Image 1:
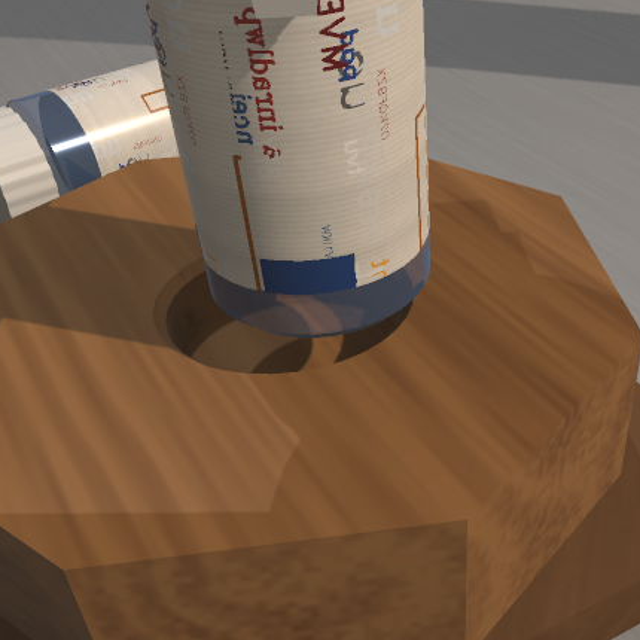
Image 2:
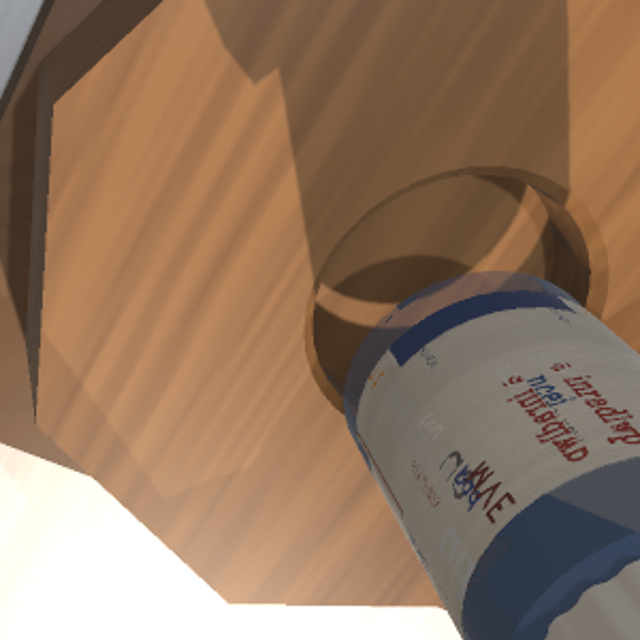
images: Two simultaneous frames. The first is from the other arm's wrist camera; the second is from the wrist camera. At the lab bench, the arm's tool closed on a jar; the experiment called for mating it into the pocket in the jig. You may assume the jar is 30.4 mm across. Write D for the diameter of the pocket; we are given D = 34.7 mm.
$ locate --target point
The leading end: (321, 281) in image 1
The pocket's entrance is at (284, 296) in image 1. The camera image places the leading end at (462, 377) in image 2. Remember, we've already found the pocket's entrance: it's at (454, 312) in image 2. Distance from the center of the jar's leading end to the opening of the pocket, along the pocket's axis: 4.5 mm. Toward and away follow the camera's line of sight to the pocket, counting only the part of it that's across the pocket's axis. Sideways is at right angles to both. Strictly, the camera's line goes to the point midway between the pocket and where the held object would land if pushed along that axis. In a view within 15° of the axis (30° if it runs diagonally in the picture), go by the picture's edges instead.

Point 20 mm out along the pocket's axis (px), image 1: (265, 164)
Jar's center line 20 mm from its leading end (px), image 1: (304, 143)
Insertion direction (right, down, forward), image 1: [0.03, 0.74, 0.67]
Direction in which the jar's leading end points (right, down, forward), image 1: [0.04, 0.72, 0.70]
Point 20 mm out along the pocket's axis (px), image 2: (528, 384)
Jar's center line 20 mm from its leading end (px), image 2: (530, 461)
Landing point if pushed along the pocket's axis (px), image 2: (448, 361)
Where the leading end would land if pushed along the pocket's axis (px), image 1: (324, 308)
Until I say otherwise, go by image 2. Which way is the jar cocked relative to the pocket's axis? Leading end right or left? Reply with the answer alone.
Right
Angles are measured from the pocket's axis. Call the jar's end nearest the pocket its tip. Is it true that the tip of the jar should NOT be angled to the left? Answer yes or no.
no
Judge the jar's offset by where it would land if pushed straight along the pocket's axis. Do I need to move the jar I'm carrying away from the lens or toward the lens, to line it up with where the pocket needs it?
I need to move it toward the lens.
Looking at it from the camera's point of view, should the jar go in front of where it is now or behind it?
front
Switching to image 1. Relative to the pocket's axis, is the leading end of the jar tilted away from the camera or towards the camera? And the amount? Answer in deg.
2.1° away
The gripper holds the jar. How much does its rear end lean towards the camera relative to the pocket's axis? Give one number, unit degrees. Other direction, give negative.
2.1
